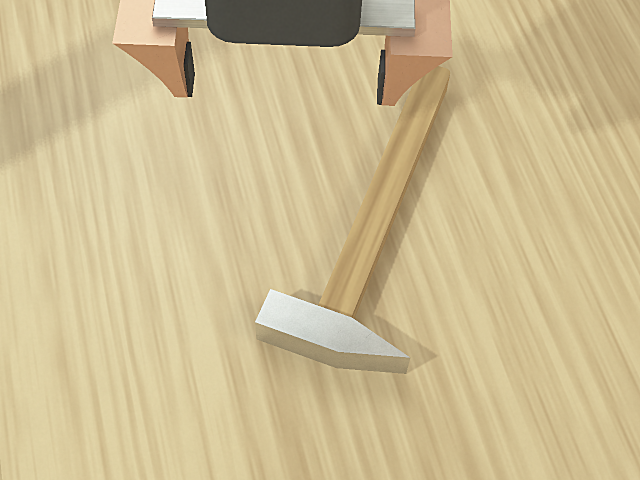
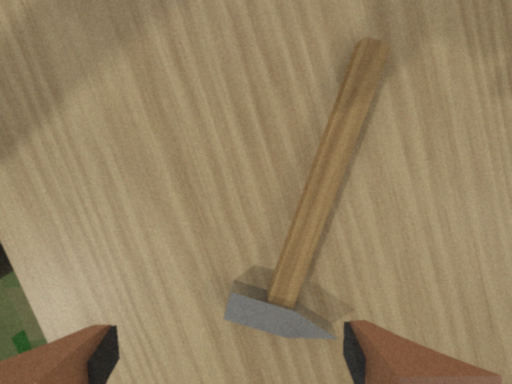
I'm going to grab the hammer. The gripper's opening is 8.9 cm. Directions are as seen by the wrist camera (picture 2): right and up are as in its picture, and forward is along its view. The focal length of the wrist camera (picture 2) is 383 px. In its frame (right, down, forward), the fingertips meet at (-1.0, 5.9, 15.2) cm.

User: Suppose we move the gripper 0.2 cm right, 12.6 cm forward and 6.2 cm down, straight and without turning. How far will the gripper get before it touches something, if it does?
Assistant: All the way

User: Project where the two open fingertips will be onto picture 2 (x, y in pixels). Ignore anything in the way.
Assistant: (184, 359) and (307, 357)

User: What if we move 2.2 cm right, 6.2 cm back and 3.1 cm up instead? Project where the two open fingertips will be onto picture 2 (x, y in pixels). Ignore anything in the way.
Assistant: (115, 311) and (494, 305)

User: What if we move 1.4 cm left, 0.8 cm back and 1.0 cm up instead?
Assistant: (73, 322) and (311, 318)

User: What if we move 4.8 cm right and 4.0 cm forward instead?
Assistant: (242, 310) and (419, 307)

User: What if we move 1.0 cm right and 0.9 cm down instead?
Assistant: (143, 364) and (367, 360)

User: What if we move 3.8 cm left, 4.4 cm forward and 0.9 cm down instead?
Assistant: (74, 326) and (249, 323)

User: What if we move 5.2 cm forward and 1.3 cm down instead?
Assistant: (153, 327) and (320, 324)

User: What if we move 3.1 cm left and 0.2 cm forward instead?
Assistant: (44, 339) and (265, 335)
